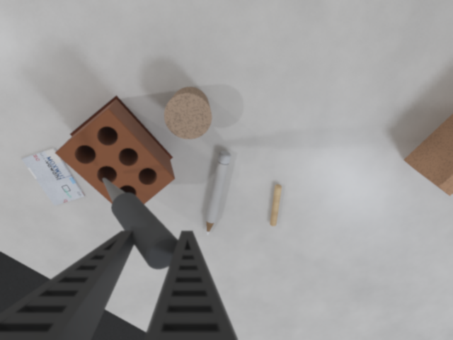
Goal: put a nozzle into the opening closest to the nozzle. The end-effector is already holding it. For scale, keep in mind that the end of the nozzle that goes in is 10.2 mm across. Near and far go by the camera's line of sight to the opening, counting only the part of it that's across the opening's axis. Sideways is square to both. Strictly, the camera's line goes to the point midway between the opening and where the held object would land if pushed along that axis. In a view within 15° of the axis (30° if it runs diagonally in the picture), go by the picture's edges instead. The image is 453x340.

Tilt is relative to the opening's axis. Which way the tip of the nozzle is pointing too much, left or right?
It points too much to the left.

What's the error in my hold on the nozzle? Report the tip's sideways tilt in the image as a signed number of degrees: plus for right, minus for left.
-17°

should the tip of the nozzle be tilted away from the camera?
no

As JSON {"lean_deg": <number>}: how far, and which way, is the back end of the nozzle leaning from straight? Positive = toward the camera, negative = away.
{"lean_deg": 9}

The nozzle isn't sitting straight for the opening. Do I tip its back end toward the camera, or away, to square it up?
Away
